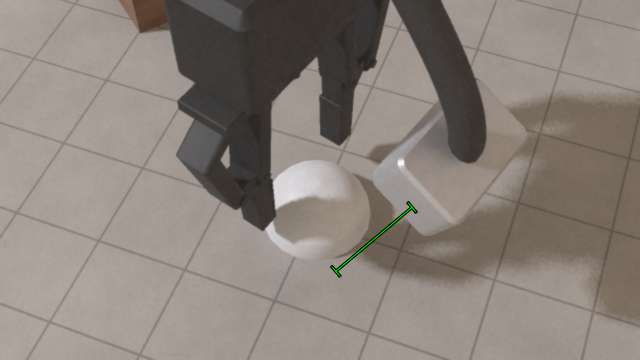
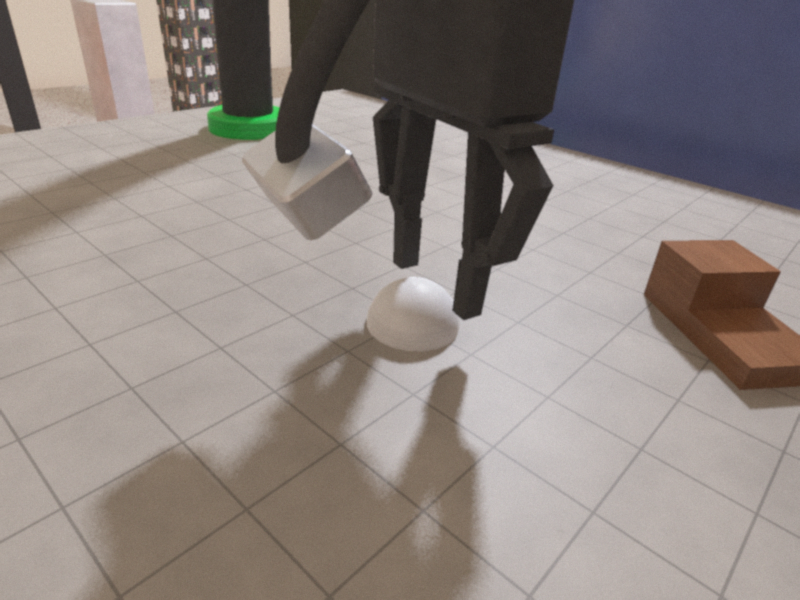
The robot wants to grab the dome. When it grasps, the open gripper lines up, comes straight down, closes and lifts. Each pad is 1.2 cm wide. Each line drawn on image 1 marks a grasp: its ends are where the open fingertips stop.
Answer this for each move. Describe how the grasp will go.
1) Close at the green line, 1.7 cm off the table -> The fingers miss it, and close on air.
